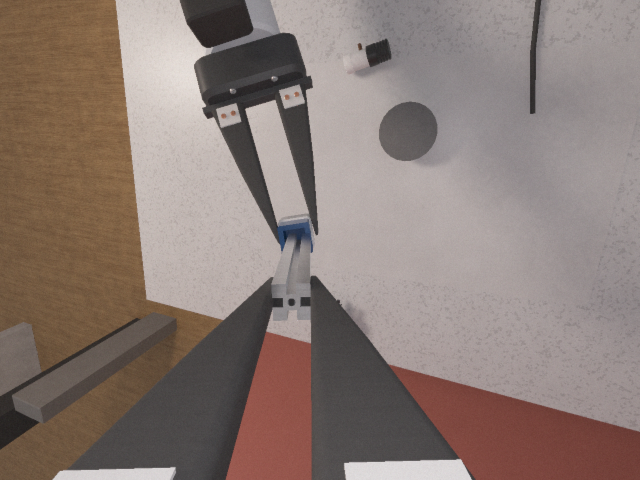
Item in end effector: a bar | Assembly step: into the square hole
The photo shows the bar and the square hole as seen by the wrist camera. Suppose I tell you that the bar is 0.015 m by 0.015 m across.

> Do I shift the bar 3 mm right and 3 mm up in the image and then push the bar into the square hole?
Not yet. That move goes the wrong way. Roll the bar 7 degrees counterclockwise, as seen from its rear end. Shift the bar 3 mm left and 3 mm up in the image. Then guide it straight in.

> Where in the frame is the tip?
(299, 243)

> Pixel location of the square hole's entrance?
(295, 239)

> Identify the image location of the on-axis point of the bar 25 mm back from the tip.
(298, 251)

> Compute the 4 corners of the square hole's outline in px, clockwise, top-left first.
(282, 230), (304, 227), (307, 248), (286, 251)

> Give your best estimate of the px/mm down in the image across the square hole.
1.4

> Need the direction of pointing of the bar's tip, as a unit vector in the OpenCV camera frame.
[0.00, -0.18, 0.98]

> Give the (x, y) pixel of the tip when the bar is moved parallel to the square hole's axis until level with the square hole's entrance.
(299, 243)

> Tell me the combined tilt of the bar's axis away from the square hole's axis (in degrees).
0
